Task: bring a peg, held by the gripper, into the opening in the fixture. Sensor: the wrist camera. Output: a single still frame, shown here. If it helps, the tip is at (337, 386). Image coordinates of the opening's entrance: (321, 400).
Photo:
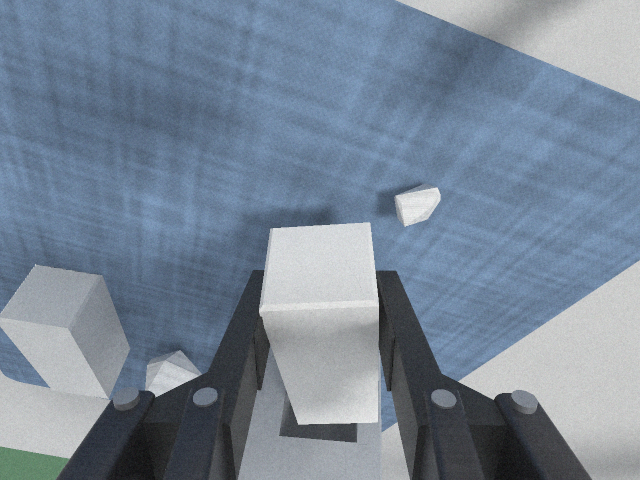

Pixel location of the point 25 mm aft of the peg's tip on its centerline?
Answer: (332, 357)

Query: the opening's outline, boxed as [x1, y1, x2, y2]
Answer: [279, 363, 358, 442]

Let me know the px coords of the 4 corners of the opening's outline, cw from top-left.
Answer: (289, 363), (358, 368), (357, 442), (279, 435)

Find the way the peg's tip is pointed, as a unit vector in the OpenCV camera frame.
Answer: [0.10, 0.70, 0.71]

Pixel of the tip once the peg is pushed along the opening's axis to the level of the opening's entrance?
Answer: (337, 395)

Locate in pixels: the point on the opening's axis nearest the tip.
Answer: (320, 391)

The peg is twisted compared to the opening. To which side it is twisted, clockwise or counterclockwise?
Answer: Counterclockwise

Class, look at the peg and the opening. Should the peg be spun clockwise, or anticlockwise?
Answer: clockwise

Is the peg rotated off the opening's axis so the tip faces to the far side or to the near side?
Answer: near side

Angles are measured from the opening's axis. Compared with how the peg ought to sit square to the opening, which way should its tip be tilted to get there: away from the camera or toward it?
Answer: Away from the camera

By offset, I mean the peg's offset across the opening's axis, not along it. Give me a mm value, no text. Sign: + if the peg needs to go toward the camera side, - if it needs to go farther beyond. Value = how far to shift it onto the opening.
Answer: 2

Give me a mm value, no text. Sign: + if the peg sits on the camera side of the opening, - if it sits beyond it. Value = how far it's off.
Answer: -2
